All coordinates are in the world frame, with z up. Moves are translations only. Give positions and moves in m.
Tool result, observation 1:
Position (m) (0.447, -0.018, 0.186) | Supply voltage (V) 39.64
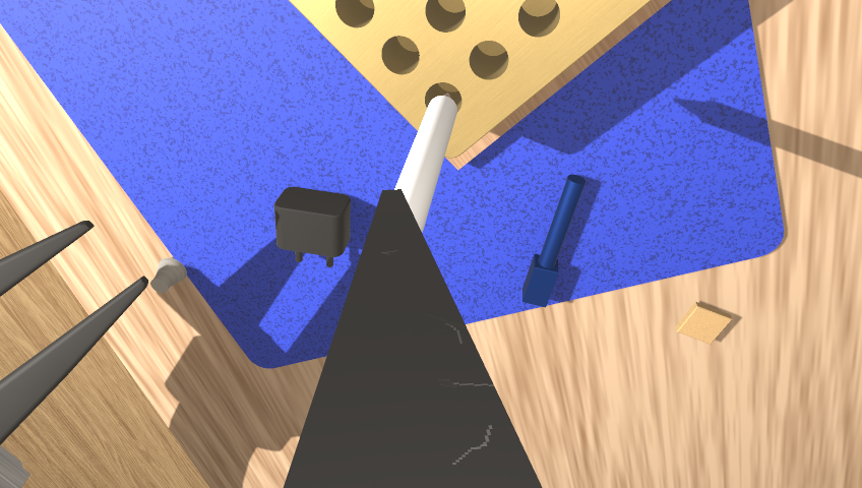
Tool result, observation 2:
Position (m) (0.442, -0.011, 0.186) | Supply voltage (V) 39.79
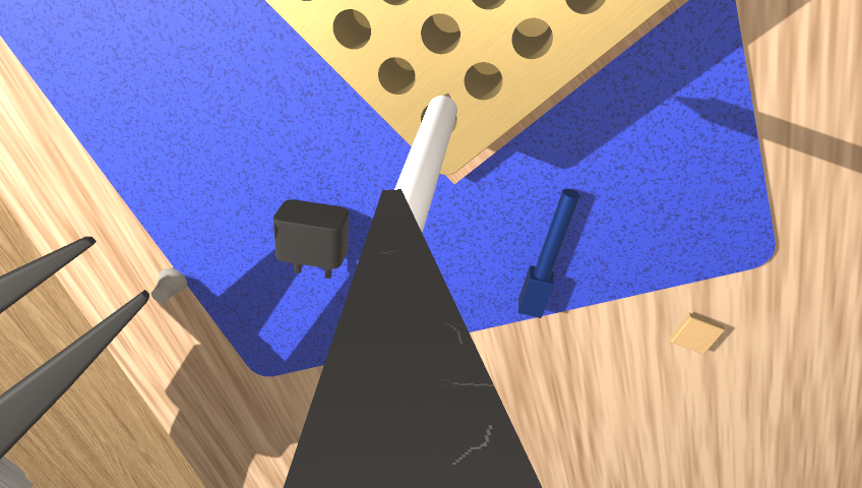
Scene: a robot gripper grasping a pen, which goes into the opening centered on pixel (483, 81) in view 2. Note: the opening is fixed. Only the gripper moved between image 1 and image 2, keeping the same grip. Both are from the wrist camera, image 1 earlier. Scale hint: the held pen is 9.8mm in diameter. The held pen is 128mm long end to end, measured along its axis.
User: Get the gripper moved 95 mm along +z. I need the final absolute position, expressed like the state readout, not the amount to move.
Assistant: (0.442, -0.011, 0.281)
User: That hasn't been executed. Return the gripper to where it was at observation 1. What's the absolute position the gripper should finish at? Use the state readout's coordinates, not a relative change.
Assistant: (0.447, -0.018, 0.186)
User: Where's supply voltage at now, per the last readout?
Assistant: 39.79 V
